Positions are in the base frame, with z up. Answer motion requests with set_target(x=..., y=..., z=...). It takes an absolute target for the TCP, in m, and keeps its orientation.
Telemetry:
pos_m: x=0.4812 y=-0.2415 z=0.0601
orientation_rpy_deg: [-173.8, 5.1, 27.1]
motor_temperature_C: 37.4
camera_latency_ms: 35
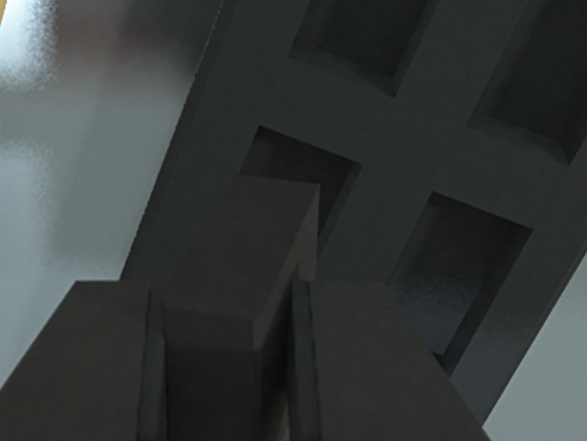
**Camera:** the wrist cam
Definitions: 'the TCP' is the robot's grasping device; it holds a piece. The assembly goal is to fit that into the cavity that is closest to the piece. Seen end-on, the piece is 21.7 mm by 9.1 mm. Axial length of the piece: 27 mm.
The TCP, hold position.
set_target(x=0.4812, y=-0.2415, z=0.0601)

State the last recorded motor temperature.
37.4 C

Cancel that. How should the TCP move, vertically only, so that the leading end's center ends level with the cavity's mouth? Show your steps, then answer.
Now at x=0.4812 y=-0.2415 z=0.0601
Move by x=0.0000 y=0.0000 z=-0.0154
x: 0.4812 + 0.0000 = 0.4812
y: -0.2415 + 0.0000 = -0.2415
z: 0.0601 - 0.0154 = 0.0447
So: set_target(x=0.4812, y=-0.2415, z=0.0447)
